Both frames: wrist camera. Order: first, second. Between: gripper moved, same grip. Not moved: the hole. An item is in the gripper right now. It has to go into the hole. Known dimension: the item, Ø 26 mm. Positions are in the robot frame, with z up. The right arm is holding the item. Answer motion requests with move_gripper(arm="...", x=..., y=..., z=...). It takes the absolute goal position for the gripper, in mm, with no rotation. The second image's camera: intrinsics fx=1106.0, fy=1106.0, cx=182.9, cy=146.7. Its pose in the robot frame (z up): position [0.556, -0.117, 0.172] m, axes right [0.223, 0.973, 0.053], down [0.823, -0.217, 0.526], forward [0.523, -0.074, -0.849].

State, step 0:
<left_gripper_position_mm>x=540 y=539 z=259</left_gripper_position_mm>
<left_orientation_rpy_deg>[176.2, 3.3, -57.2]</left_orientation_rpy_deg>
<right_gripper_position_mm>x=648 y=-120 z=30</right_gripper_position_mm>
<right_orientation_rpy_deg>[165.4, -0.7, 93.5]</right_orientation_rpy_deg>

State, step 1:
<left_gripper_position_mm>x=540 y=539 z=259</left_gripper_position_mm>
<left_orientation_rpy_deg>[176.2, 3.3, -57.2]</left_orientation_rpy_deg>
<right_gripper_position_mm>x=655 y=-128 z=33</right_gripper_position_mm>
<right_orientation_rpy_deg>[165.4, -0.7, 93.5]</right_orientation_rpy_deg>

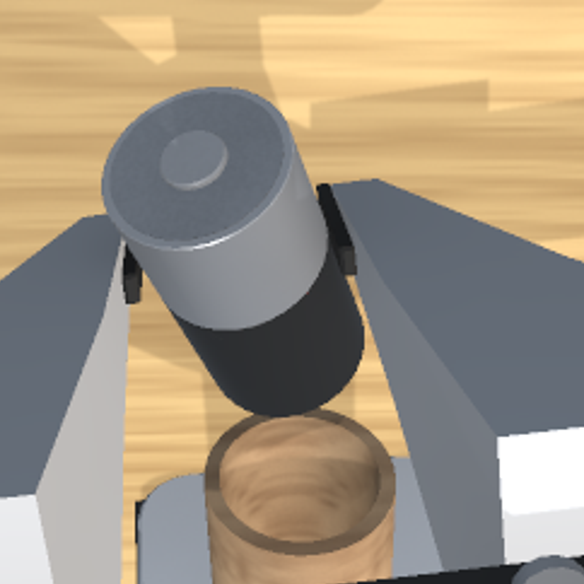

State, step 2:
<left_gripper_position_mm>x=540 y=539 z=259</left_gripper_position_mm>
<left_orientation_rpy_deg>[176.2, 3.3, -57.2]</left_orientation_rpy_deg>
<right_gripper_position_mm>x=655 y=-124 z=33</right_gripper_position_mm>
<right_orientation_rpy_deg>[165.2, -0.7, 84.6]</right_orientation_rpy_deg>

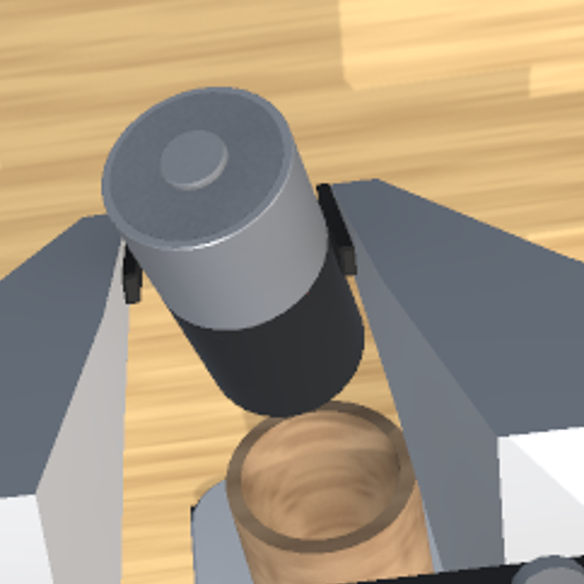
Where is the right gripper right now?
x=655 y=-124 z=33
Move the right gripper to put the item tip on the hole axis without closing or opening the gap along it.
move_gripper(arm="right", x=655, y=-123, z=41)
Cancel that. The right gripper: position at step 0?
x=648 y=-120 z=30
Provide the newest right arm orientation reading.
[165.2, -0.7, 84.6]
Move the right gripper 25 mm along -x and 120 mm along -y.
move_gripper(arm="right", x=630, y=-244, z=33)
